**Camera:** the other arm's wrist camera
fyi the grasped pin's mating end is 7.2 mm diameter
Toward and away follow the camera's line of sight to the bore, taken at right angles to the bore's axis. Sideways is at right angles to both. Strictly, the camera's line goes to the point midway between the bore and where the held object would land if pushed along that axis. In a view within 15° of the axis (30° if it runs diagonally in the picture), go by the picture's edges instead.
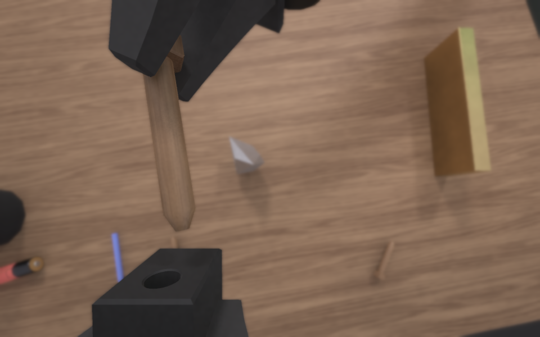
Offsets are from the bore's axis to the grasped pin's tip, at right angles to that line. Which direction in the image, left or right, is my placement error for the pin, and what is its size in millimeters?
Right, 4.4 mm
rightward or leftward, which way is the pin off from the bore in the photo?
rightward
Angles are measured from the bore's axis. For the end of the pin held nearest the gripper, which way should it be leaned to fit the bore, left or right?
right
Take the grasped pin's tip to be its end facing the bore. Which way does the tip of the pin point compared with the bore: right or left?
Right
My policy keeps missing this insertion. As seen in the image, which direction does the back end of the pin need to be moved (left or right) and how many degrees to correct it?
Right, 7 degrees
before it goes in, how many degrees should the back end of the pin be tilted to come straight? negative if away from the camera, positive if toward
+12°
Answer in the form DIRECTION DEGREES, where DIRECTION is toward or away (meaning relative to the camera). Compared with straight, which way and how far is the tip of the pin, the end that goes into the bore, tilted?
toward 12
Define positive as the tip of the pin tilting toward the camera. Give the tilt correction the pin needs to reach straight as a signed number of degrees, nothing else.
-12
